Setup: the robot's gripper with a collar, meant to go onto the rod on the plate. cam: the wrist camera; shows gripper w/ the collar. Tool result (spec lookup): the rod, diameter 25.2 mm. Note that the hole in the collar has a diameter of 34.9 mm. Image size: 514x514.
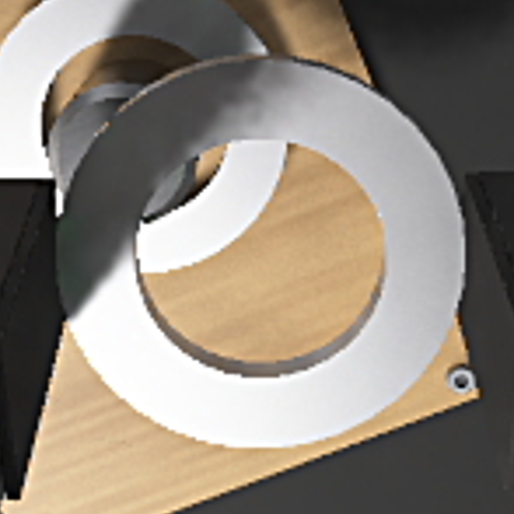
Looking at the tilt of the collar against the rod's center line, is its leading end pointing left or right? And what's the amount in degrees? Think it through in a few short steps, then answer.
Leading end at [260, 248]
10 mm back along its center line: [260, 273]
If it were straight, that would be at [260, 274]
The difference has a component of 0.6 px left
At about 7.44 px/mm, that's 0.6 / 7.44 = 0.1 mm
Its rear end leans asin(0.1 / 10) = 1° that way, so its leading end points right
Final answer: Right, 1°
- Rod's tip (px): [121, 159]
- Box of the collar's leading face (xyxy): [62, 53, 458, 429]
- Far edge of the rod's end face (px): [110, 219]
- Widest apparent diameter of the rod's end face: 128 px
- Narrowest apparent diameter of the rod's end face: 121 px
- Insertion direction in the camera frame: [-0.01, -0.23, 0.97]
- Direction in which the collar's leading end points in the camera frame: [0.00, -0.22, 0.97]
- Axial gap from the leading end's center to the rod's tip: 28.8 mm
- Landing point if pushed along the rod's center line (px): [259, 189]
